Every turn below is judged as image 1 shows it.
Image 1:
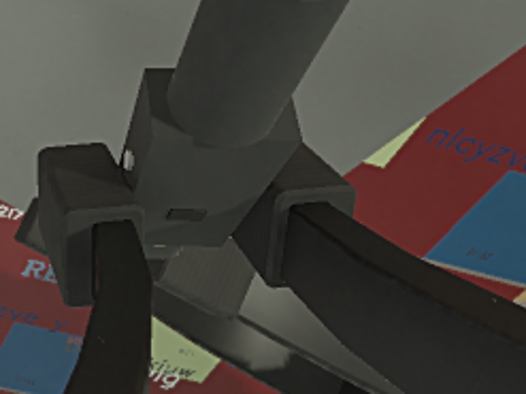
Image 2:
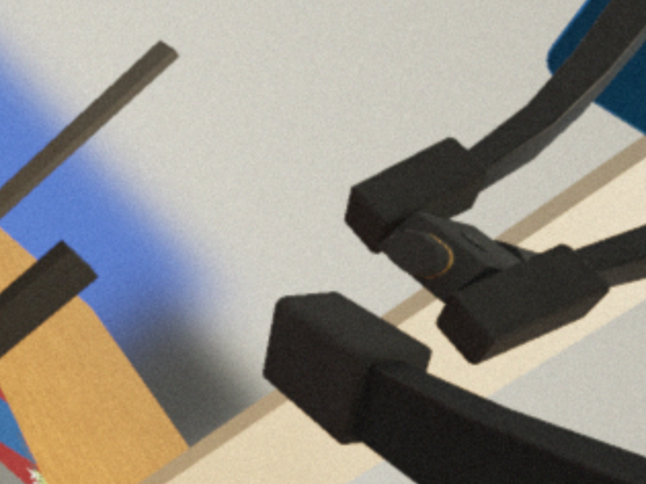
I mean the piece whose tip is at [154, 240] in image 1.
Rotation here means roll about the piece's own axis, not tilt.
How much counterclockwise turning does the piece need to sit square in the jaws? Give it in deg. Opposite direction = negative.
8

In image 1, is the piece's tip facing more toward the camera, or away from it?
away

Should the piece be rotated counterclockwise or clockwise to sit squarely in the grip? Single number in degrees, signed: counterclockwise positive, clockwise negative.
8

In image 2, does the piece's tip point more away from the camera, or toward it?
toward
